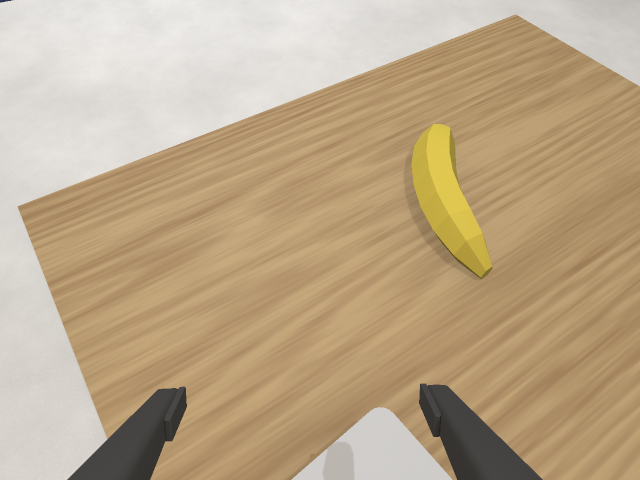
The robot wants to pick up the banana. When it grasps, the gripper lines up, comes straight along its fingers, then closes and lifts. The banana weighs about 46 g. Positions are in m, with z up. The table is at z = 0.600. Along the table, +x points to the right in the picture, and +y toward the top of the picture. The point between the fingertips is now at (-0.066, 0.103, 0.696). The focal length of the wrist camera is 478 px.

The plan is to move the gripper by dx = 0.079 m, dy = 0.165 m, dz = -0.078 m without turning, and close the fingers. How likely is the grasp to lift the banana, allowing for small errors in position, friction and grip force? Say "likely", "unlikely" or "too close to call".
too close to call
